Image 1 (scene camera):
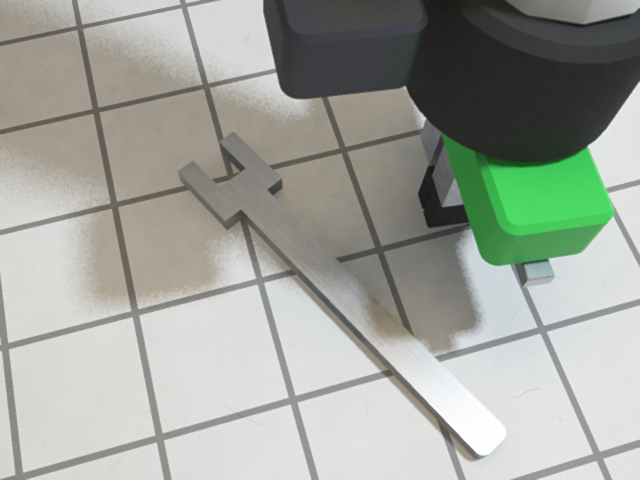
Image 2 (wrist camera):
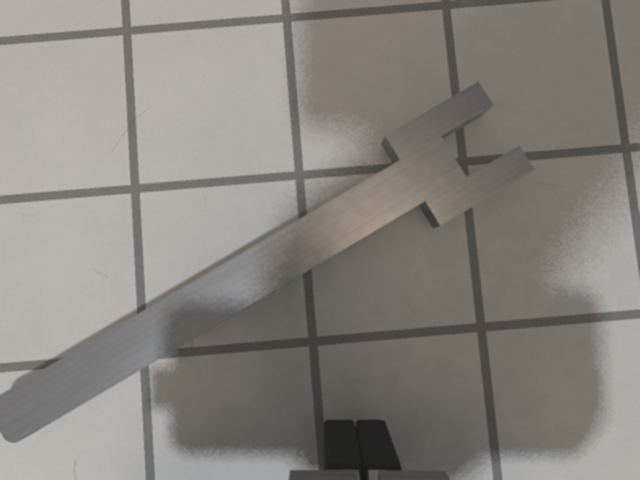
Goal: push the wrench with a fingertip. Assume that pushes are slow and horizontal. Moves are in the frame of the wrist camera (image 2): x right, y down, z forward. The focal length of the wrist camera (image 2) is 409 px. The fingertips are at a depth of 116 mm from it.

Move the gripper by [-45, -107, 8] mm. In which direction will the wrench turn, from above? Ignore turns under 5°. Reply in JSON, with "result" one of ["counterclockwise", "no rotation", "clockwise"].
{"result": "clockwise"}

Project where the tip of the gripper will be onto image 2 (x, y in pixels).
[204, 89]

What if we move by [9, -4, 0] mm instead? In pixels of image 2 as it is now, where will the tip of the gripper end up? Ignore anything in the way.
[387, 443]
